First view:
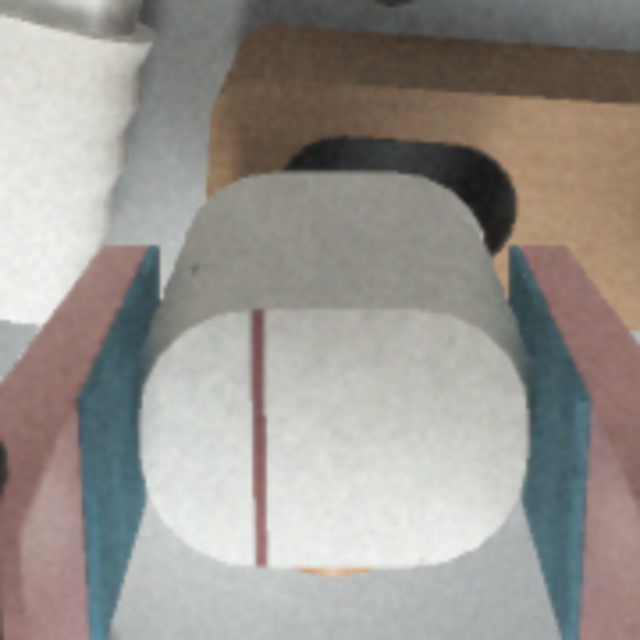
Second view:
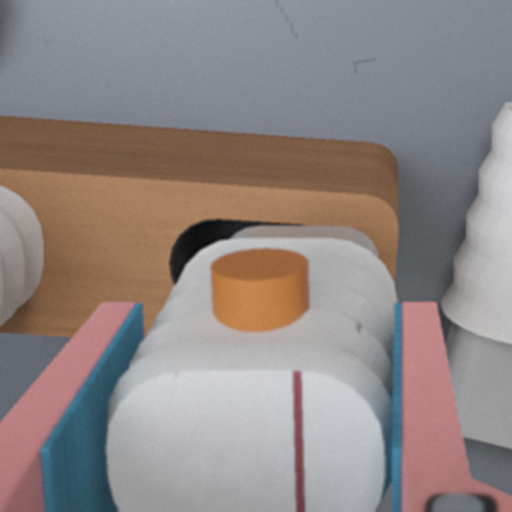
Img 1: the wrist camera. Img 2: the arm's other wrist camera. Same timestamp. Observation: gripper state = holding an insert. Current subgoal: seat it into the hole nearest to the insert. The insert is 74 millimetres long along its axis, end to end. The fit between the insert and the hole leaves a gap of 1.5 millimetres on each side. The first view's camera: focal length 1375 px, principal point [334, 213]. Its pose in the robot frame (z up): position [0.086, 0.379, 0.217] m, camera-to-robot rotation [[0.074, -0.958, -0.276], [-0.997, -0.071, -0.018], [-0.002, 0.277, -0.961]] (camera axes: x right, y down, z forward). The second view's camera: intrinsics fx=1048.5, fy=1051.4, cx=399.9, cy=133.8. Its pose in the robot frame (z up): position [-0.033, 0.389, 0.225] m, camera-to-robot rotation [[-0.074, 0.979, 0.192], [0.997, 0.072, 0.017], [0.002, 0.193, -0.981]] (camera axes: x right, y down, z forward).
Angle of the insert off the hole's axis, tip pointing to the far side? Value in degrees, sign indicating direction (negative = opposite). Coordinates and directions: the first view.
1
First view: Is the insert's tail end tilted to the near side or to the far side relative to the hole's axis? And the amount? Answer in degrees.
near side, 1°
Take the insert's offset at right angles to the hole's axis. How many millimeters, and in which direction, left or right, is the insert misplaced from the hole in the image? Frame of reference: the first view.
9.0 mm, left
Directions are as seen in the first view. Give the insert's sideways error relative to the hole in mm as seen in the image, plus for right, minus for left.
-9.0 mm
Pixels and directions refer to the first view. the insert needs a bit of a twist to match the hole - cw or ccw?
cw
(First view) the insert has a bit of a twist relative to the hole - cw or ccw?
ccw
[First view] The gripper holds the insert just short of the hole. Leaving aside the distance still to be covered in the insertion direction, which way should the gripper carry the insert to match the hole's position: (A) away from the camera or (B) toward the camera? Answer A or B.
B
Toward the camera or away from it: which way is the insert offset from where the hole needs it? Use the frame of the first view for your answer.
Away
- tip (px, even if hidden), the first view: [334, 223]
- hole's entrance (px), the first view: [396, 205]
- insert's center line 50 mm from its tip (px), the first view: [334, 346]
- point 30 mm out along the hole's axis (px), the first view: [406, 272]
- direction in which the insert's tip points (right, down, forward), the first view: [0.00, -0.25, 0.97]
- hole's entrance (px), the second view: [257, 268]
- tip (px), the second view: [301, 261]
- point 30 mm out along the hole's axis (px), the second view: [233, 325]
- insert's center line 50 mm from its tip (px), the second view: [269, 375]
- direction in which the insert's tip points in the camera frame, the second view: [0.00, -0.22, 0.98]
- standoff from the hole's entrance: 2.0 mm
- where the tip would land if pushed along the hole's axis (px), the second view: [302, 258]
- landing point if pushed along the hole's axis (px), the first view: [334, 219]
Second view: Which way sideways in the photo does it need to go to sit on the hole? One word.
left
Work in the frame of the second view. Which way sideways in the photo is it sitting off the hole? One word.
right
